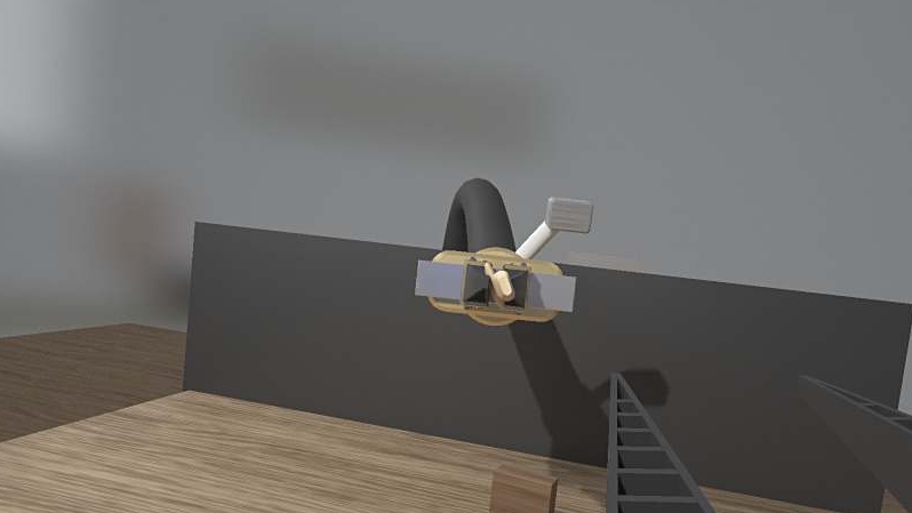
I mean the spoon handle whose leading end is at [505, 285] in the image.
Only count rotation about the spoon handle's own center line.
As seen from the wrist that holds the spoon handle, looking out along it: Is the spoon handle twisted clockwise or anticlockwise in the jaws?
clockwise
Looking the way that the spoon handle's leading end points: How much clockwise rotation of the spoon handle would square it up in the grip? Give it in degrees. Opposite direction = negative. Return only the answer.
-26
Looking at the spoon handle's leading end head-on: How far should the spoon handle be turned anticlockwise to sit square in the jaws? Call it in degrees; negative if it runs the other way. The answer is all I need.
-26
